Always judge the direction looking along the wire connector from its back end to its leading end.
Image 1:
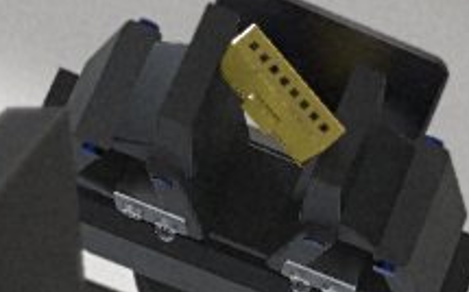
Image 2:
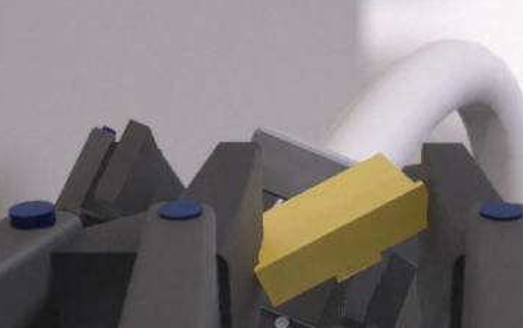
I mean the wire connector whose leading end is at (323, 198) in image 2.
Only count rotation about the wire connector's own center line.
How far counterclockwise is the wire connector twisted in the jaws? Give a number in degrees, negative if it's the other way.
26.7
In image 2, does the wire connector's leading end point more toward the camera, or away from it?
away
